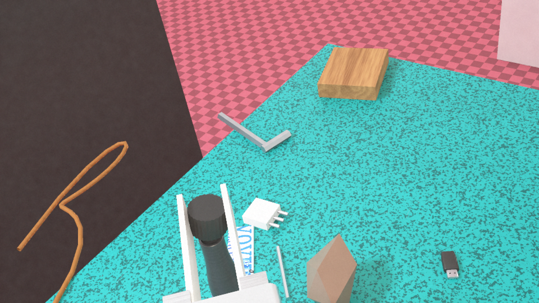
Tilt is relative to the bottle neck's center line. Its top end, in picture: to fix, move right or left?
left
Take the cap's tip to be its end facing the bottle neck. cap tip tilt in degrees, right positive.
-8
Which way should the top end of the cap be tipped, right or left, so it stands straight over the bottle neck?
It should be tipped left.
